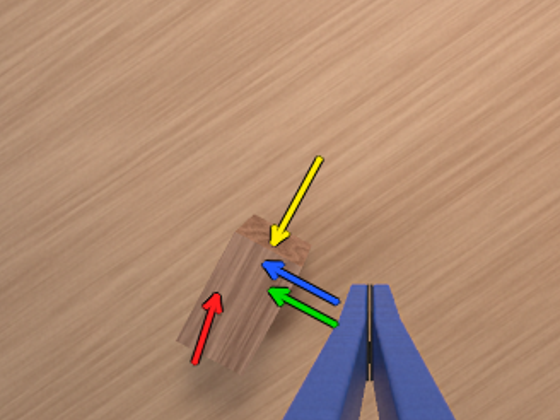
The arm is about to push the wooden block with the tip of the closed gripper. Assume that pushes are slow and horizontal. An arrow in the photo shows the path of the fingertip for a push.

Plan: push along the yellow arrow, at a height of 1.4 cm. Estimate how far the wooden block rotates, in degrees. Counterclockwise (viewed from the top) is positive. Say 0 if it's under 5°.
0
